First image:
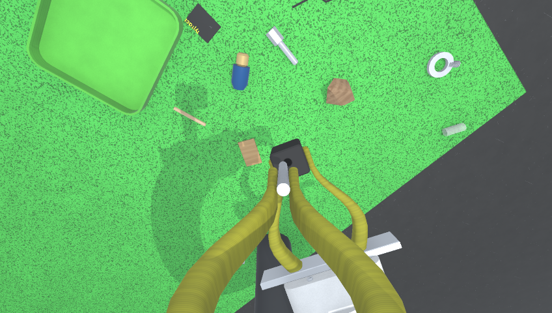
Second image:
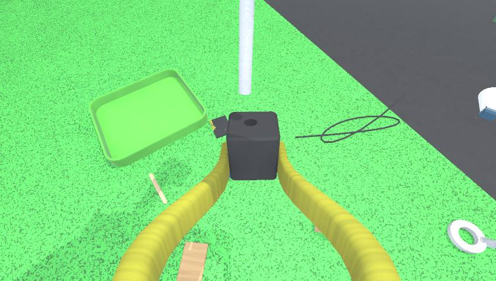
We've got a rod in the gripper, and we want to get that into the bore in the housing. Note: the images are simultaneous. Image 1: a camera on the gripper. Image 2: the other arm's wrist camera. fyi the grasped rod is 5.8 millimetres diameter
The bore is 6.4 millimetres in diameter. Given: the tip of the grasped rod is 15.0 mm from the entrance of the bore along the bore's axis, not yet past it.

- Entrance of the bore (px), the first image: (287, 162)
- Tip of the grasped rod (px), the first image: (283, 165)
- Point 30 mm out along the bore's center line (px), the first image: (287, 174)
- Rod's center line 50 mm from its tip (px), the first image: (283, 180)
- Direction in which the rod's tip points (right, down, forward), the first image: [0.03, -0.12, 0.99]
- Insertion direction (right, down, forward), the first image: [0.04, -0.23, 0.97]
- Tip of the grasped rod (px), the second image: (244, 92)
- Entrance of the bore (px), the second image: (250, 121)
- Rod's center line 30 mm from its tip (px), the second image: (246, 21)
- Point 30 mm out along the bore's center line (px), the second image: (249, 63)
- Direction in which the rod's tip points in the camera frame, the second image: [-0.03, 0.82, 0.57]
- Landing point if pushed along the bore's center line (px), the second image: (245, 118)
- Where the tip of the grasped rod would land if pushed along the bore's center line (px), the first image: (283, 160)
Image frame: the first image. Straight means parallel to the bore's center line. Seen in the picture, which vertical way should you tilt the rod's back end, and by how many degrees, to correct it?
Down, 6.5°
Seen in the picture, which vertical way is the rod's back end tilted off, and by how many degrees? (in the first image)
Up, 6.5°
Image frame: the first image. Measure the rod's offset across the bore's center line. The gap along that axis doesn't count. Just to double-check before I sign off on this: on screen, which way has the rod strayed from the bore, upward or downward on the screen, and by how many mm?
Upward, 1.8 mm
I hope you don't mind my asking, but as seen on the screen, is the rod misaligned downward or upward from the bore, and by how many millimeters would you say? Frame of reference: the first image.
Upward, 1.8 mm
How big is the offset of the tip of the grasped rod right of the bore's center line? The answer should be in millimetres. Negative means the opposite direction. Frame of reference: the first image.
-3.3
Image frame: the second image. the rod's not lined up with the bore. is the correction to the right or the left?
to the right
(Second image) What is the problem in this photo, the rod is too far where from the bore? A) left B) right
A
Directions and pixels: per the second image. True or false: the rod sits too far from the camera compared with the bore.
True
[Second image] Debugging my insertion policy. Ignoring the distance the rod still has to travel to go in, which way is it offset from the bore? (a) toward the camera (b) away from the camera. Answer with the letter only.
b
